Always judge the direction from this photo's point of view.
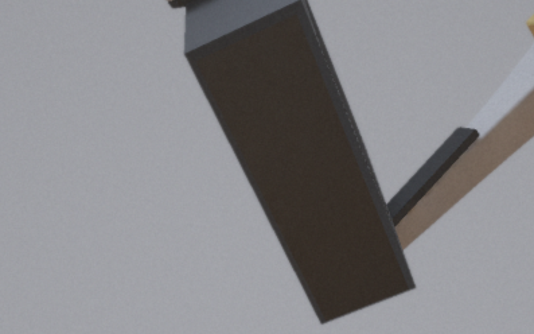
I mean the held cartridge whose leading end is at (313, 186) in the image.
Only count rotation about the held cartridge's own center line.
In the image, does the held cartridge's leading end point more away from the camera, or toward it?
toward

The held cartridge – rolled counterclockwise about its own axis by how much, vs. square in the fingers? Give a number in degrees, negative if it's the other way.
-14.8

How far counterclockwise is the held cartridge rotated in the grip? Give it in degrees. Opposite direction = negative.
-14.8
